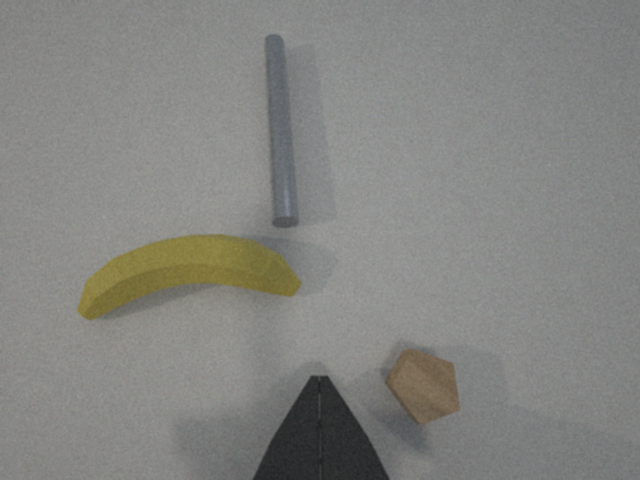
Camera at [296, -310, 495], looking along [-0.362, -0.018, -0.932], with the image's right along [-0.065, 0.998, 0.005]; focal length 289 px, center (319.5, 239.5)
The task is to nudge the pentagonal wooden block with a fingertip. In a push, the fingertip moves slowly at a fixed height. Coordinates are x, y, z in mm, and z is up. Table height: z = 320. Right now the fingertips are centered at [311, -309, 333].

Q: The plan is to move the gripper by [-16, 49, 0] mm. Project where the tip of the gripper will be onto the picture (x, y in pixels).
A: [415, 356]

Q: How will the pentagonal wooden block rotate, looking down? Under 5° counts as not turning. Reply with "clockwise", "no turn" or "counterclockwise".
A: clockwise
